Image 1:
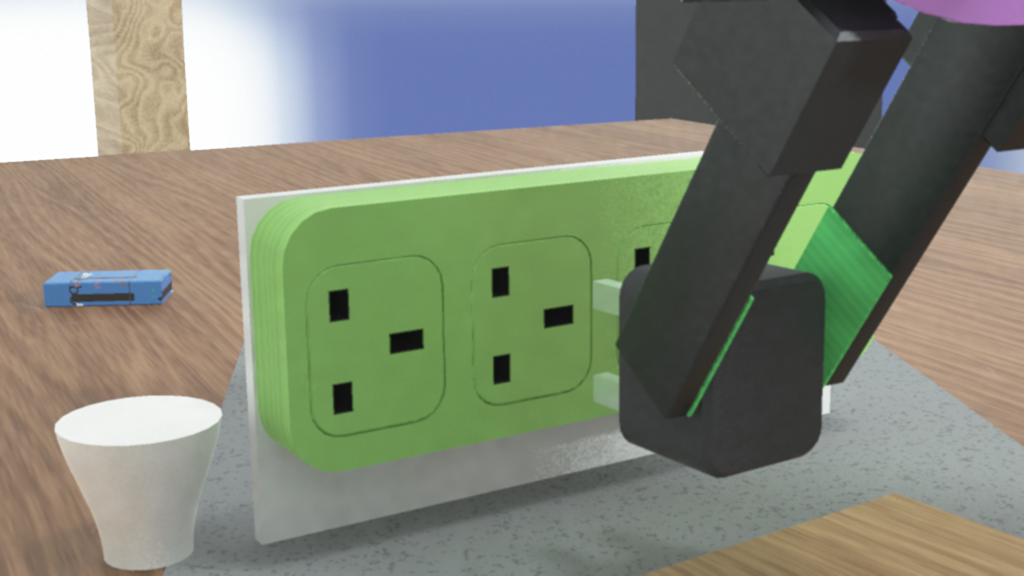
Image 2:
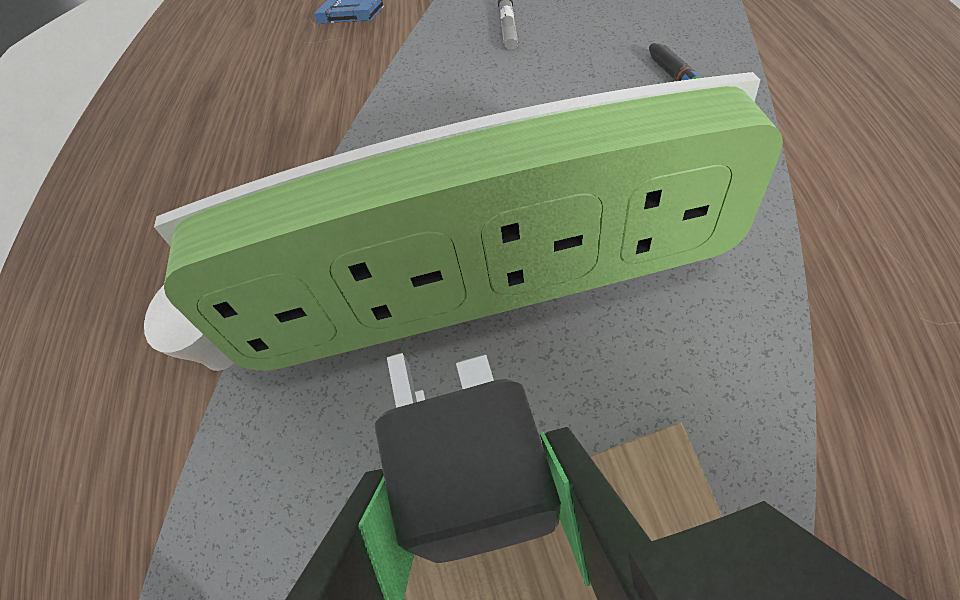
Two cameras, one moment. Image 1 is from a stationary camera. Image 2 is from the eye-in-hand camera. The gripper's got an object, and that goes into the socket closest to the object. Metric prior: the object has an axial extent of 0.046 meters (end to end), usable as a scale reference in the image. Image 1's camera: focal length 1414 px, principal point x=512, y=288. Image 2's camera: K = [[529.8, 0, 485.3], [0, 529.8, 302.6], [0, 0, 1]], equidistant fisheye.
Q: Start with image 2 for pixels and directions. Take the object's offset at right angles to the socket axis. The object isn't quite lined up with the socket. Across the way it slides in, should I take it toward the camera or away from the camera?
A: away
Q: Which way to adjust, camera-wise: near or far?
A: Far.
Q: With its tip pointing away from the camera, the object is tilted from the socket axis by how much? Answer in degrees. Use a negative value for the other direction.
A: +1
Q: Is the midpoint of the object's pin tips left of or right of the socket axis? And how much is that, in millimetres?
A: Right, 6.9 mm
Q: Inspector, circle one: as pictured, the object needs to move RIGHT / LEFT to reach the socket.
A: Left
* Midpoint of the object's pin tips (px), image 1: x=631, y=333
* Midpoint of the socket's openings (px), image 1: x=533, y=320
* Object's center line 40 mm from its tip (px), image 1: x=750, y=370
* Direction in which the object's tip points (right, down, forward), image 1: [-0.56, -0.16, 0.82]
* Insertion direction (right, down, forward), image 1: [-0.53, -0.18, 0.83]
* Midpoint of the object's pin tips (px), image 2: x=443, y=368
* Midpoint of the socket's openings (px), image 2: x=402, y=285
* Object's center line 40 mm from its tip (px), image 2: x=482, y=517
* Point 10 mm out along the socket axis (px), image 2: x=407, y=313
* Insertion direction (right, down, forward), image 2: [-0.22, -0.81, 0.54]
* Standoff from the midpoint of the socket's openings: 30.8 mm
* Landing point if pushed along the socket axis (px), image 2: x=424, y=275
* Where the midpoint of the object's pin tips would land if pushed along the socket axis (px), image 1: x=557, y=308
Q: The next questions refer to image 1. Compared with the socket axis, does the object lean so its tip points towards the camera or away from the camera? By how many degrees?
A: Towards, 1°
